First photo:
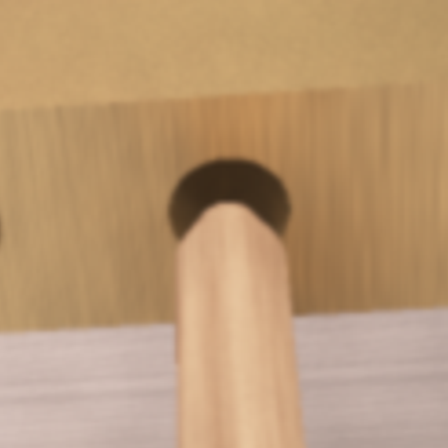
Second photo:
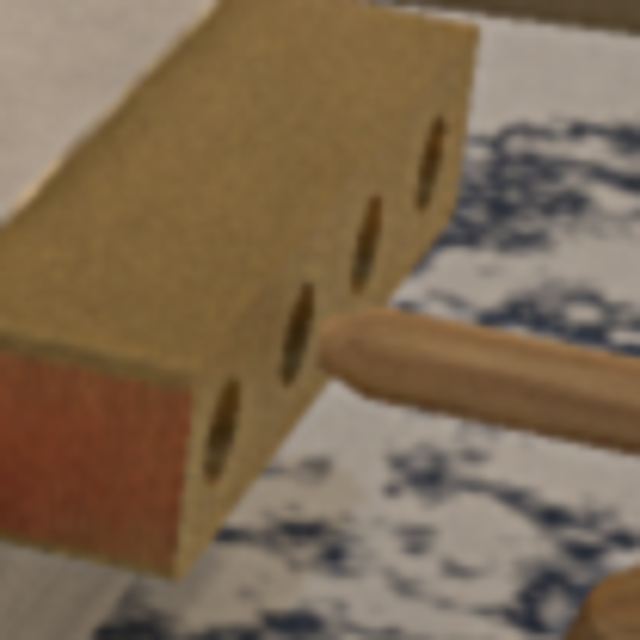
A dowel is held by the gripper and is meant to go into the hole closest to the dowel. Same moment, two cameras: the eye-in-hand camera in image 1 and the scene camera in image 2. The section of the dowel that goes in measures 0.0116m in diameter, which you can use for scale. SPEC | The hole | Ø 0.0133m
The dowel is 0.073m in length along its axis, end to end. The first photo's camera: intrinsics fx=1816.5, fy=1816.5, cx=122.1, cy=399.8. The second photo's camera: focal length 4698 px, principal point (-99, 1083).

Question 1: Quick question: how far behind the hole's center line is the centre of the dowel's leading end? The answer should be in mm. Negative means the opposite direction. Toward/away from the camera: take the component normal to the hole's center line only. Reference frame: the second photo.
0
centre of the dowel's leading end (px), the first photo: (228, 228)
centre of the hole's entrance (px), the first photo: (229, 211)
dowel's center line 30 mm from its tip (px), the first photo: (238, 401)
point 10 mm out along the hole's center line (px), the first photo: (232, 262)
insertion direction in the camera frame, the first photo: [0.02, -0.61, 0.79]
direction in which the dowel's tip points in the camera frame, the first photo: [0.02, -0.61, 0.79]
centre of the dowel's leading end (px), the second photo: (323, 342)
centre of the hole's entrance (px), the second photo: (297, 335)
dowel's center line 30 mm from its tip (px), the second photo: (560, 391)
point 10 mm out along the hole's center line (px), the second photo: (375, 351)
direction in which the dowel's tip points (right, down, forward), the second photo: [-0.93, -0.24, 0.26]
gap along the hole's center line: 3 mm
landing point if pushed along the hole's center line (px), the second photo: (297, 336)
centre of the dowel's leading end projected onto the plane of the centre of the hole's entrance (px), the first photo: (227, 212)
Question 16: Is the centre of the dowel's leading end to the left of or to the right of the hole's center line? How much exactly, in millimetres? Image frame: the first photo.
0 mm
